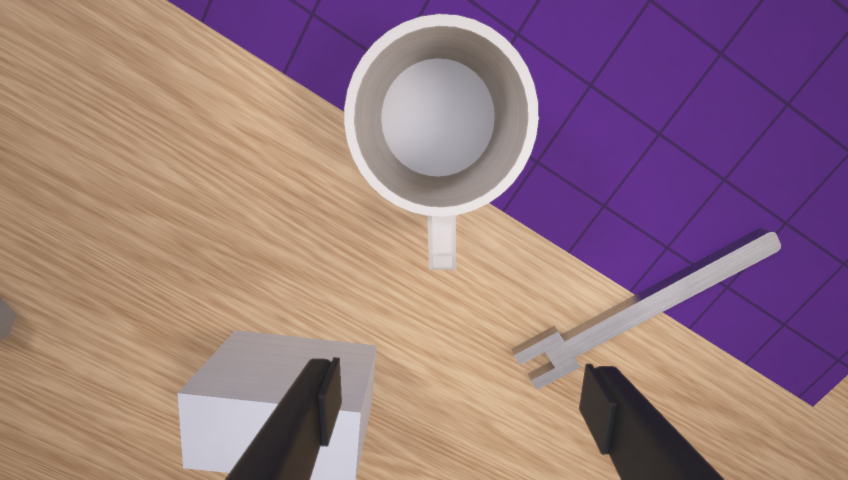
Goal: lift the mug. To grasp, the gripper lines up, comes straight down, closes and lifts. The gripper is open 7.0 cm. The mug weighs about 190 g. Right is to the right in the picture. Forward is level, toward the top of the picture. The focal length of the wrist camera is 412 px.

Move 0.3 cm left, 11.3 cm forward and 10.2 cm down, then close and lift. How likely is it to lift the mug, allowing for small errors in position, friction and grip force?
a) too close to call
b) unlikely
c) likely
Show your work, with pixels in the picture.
Open fingertips: (368, 25) and (524, 27)
Their height above the table: 3.8 cm
Way in: clear.
The fingers overlap it by 5.0 cm from their tips.
They meet a corner or a slope.
That's too steep for friction to hold.
Answer: b

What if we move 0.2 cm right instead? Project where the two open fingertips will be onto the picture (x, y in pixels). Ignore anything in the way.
(349, 379) and (590, 386)

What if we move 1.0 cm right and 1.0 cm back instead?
(377, 408) and (612, 414)

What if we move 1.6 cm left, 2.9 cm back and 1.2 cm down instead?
(307, 431) and (512, 437)

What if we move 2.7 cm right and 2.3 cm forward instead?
(435, 310) and (691, 316)
